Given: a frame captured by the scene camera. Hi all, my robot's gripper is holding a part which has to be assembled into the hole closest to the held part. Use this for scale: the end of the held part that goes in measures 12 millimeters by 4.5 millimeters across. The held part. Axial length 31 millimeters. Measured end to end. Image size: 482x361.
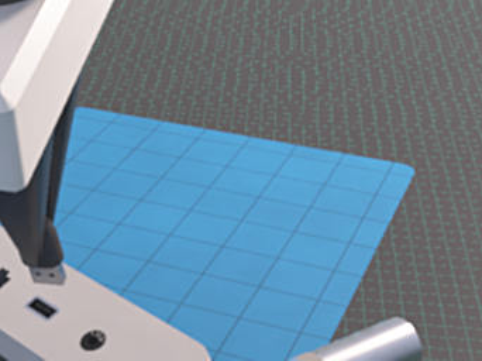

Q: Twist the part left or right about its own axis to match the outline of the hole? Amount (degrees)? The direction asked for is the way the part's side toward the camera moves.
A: left, 30°
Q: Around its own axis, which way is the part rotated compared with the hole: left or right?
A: right
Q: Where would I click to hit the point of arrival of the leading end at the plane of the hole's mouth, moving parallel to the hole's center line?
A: [58, 302]
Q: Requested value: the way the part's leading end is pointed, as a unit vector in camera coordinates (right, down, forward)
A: [0.19, 0.78, 0.60]
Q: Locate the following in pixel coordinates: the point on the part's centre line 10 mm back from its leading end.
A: [44, 262]
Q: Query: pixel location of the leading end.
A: [50, 280]
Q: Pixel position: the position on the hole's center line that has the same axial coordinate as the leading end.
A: [33, 286]
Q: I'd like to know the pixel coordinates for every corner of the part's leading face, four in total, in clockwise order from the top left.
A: [36, 274], [67, 276], [63, 286], [33, 283]
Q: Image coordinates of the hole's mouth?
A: [42, 308]
